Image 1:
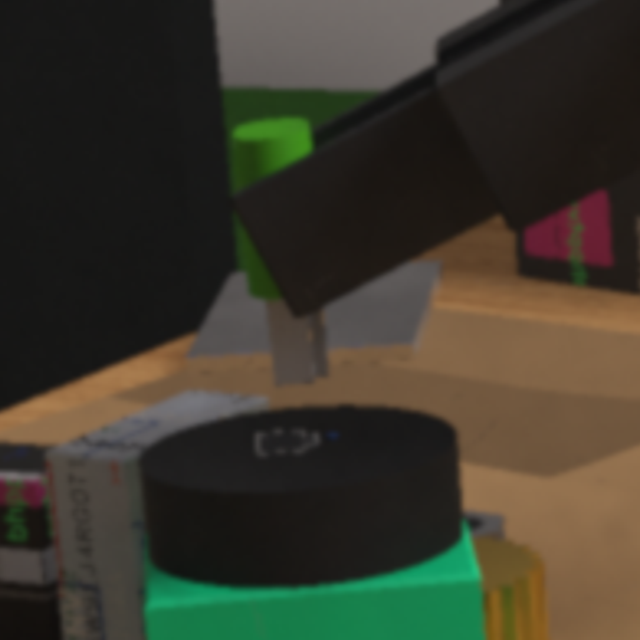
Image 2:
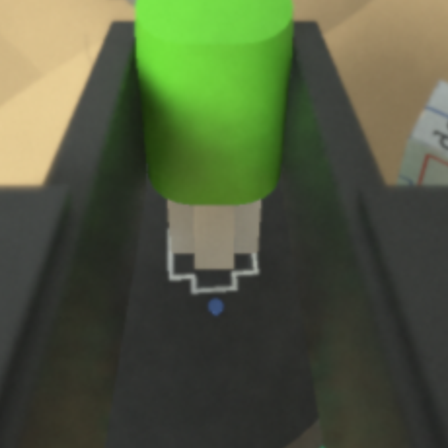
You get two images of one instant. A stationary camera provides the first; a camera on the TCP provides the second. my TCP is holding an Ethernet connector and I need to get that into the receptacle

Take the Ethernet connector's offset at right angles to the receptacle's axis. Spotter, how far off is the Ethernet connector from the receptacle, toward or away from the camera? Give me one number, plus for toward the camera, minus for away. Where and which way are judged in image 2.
+3.4 mm

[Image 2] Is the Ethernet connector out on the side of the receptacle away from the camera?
No

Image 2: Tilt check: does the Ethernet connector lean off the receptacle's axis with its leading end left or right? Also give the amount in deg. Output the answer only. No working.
0.3 degrees left

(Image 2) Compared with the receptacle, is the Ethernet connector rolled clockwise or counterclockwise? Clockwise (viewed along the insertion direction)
Clockwise

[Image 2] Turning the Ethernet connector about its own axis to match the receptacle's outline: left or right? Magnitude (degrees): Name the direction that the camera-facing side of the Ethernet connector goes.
3.9 degrees right

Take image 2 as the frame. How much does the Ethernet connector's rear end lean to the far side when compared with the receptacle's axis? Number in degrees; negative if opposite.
0.9
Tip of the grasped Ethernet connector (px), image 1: [296, 376]
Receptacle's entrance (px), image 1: [280, 442]
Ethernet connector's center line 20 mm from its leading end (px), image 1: [284, 258]
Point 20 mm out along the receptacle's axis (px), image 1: [270, 325]
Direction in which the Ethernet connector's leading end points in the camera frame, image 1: [0.13, 0.95, 0.27]
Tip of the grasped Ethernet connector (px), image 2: [214, 232]
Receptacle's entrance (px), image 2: [211, 251]
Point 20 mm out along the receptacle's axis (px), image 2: [210, 171]
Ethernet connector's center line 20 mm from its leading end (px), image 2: [214, 138]
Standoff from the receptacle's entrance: 10.9 mm
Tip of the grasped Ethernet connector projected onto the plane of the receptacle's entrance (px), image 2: [214, 272]
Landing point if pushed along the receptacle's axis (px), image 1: [301, 440]
